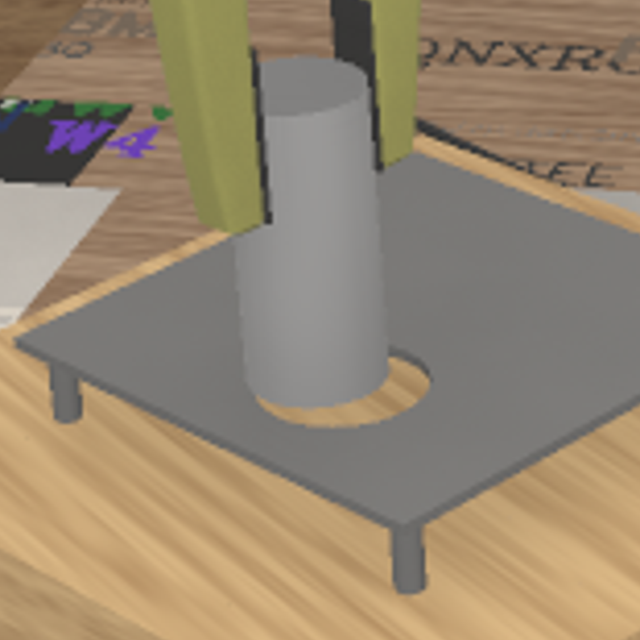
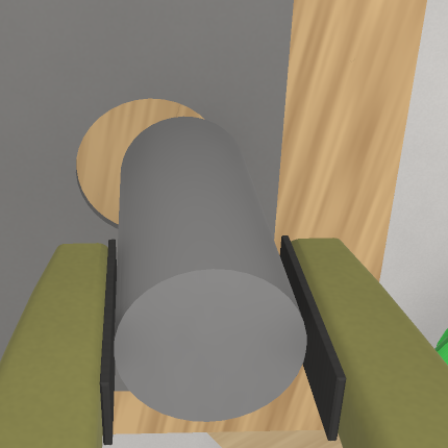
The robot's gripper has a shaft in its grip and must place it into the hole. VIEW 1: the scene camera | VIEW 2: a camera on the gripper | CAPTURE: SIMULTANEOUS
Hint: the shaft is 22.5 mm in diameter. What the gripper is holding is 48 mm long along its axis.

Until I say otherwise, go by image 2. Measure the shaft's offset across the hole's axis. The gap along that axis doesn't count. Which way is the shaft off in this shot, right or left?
It's off to the right.

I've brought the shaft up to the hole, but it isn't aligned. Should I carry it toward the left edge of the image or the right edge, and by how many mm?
The left edge, 5.7 mm

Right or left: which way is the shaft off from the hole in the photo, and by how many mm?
Right, 5.7 mm
